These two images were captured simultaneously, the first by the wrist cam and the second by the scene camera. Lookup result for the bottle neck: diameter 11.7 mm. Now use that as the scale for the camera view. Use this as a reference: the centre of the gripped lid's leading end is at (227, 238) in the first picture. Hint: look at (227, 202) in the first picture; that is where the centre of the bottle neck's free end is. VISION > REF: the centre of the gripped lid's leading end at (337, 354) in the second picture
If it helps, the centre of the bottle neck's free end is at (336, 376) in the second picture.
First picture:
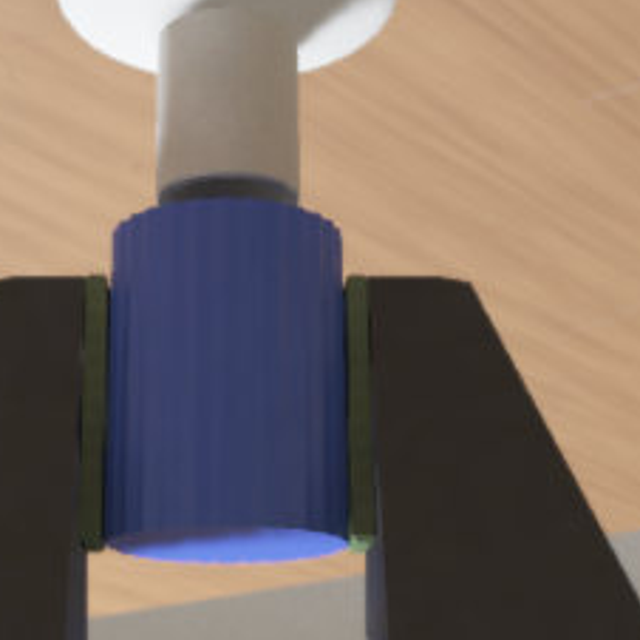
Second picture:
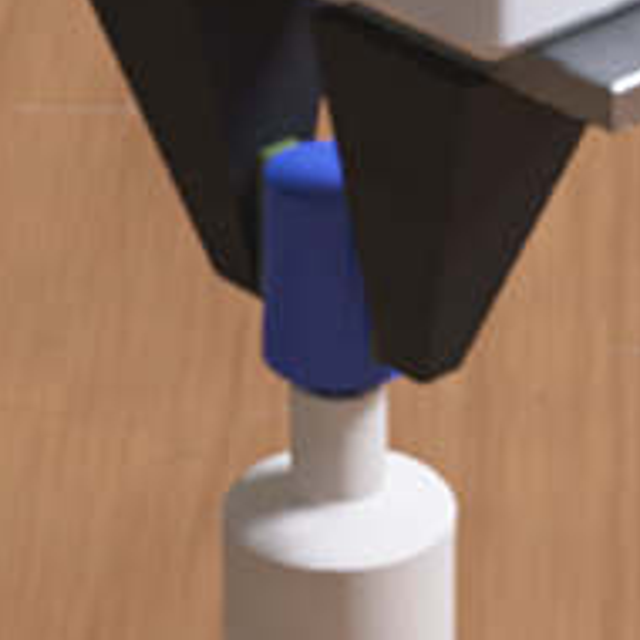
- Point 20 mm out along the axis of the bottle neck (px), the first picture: (227, 445)
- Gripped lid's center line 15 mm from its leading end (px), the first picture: (226, 423)
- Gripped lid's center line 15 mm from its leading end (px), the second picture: (339, 244)
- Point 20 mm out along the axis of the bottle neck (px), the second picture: (336, 231)
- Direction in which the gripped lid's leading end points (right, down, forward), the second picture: [-0.03, 0.91, 0.42]
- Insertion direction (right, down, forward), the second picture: [-0.01, 0.90, 0.44]
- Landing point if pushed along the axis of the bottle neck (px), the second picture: (337, 376)
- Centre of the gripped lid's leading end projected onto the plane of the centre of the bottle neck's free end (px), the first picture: (227, 202)
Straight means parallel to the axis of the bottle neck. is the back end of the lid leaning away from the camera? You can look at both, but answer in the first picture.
yes
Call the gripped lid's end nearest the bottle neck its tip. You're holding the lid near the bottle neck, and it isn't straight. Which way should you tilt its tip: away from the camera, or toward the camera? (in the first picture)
away
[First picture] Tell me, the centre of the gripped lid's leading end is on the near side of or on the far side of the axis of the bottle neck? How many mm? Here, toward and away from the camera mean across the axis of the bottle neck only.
0 mm
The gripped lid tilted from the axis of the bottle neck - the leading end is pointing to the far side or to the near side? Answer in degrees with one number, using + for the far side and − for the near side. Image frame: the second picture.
-1
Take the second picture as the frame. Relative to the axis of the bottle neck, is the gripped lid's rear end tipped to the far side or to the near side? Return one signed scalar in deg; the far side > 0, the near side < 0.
+1
